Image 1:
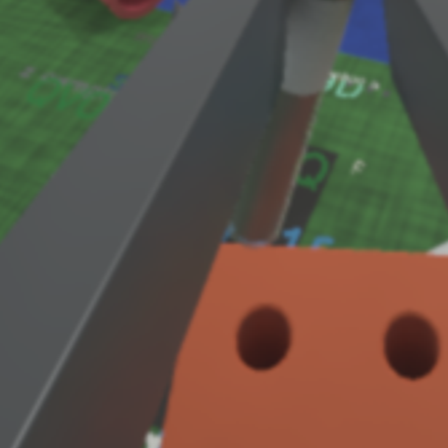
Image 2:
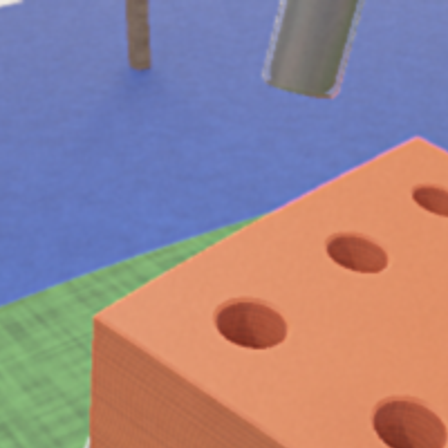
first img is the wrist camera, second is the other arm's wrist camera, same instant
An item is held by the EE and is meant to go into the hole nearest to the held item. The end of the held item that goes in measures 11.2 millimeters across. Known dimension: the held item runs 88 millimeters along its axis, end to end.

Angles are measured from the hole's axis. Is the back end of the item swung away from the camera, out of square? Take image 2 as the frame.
Yes
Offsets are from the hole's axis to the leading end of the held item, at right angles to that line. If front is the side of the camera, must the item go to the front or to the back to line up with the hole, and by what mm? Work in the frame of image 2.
To the front, 1 mm.
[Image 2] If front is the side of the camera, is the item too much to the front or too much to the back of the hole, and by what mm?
Too much to the back, 1 mm.
